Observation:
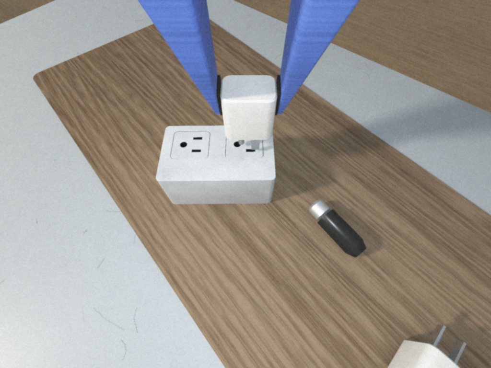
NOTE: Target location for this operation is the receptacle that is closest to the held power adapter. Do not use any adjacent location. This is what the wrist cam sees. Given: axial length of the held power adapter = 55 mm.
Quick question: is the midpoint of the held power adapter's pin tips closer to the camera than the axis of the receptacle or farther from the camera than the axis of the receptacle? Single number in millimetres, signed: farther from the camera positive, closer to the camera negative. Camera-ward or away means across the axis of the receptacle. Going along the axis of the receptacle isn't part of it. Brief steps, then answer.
Lower end at [248, 142], receptacle at [244, 144]
Gap along the axis ≈ 3.5 mm
Pushed straight in, it lands at [248, 145]
Its miss has a component of 1.4 px closer to the camera
Scale that way ≈ 0.98 px/mm
Offset = 1.4 / 0.98 = 1.4 mm
So: -1.4
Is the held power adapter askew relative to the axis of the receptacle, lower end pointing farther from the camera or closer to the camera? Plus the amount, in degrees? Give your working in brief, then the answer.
Lower end at [248, 142]
50 mm back along its center line: [248, 93]
If it were straight, that would be at [248, 93]
The difference has a component of 0.0 px closer to the camera
At about 1.12 px/mm, that's 0.0 / 1.12 = 0.0 mm
Its tail end leans asin(0.0 / 50) = 0° that way
So: 0°
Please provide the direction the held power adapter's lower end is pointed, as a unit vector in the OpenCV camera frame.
[0.00, 0.48, 0.88]
